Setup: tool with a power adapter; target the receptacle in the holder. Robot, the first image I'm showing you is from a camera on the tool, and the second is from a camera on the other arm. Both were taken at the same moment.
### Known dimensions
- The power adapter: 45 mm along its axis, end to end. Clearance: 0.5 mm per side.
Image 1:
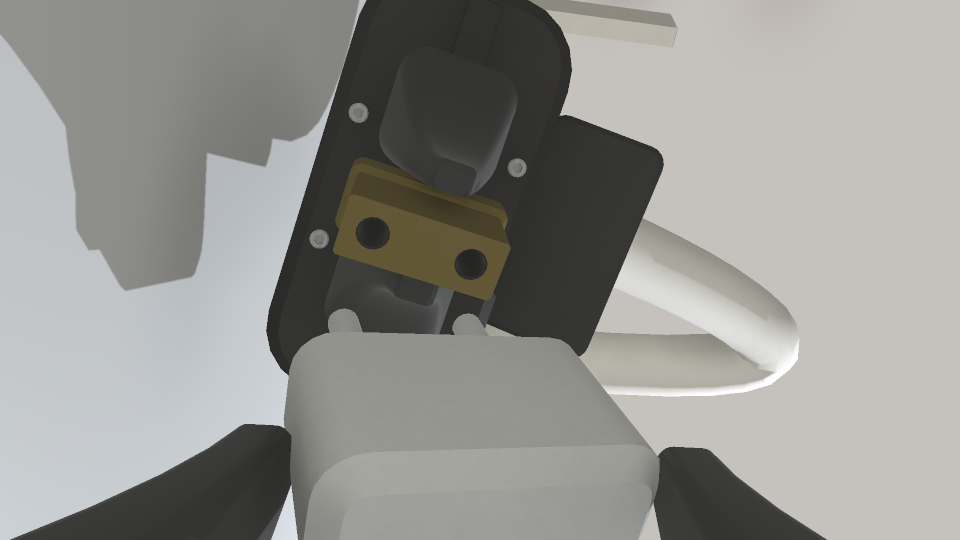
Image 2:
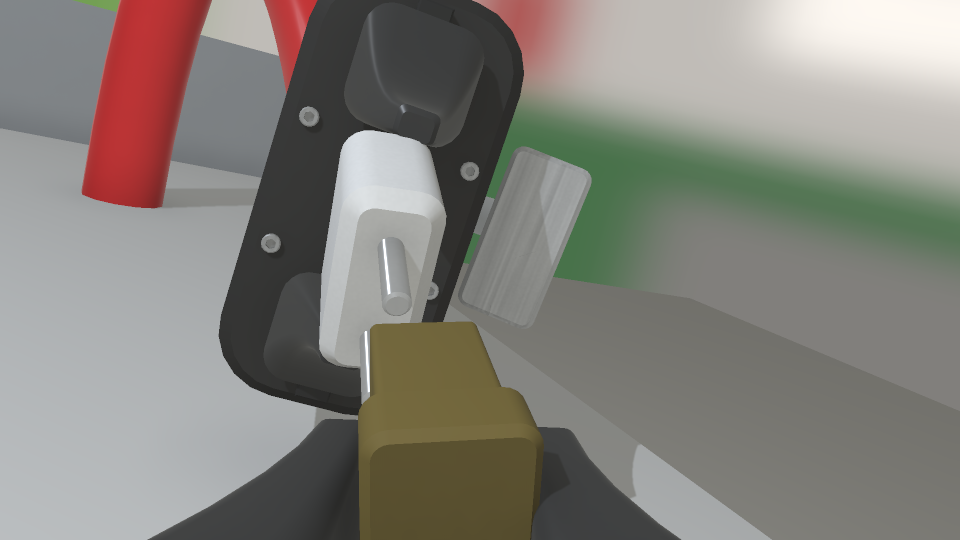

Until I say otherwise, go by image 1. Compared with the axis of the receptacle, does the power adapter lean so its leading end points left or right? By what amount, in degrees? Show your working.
Leading end at (405, 322)
30 mm back along its center line: (461, 445)
If it were straight, that would be at (401, 433)
The difference has a component of 60.4 px right
At about 8.79 px/mm, that's 60.4 / 8.79 = 6.9 mm
Its back end leans asin(6.9 / 30) = 13° that way, so its leading end points left
Final answer: 13° left

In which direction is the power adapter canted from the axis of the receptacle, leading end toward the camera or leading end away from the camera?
Toward

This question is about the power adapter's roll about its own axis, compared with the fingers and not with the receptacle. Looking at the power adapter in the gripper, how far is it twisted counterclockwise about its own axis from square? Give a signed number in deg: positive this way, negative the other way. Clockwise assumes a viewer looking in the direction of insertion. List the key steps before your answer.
Across its leading end, its midline runs from (328, 319) to (477, 324)
Square in the fingers, that would run from (327, 332) to (479, 313)
So it's rolled about 10° clockwise
Final answer: -10

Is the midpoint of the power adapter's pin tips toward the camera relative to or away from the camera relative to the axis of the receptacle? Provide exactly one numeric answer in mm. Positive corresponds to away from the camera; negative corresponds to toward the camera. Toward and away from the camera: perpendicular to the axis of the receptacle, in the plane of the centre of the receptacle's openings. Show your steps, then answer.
Image 1: leading end at (405, 322), receptacle at (422, 249)
Image 2: leading end at (385, 356), receptacle at (421, 444)
Let g be the gap along the axis, d the offset away from image 1's camera, and s the offset to the right in image 1
s ≈ -2.6 mm
In image 1 it looks 11.0 mm out along the axis: 0.32 g + 0.95 d + 0.03 s = 11.0
In image 2 it looks 13.8 mm out along the axis: 0.54 g + 0.38 d + 0.75 s = 13.8
Solving: g = 27.5 mm, d = 2.4 mm
Final answer: 2.4

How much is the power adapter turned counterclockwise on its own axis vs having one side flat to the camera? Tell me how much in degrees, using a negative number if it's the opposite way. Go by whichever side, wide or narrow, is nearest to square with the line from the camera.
-30

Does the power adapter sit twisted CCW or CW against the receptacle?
It sits twisted 9° CCW.

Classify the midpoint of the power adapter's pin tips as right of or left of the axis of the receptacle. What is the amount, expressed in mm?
2.6 mm left

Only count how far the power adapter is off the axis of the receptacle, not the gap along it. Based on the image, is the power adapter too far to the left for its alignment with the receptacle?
Yes
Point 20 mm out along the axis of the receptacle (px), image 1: (423, 289)
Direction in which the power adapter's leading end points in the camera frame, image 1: [-0.30, -0.41, 0.86]
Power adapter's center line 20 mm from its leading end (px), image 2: (380, 283)
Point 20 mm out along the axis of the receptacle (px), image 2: (408, 368)
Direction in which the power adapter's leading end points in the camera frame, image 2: [0.16, 0.54, -0.83]
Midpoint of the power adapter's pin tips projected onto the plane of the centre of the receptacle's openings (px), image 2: (397, 459)
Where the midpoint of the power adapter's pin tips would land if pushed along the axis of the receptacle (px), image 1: (408, 260)

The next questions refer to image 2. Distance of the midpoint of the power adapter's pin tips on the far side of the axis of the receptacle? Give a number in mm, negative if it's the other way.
1.4

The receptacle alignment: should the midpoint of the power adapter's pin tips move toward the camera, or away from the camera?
Toward
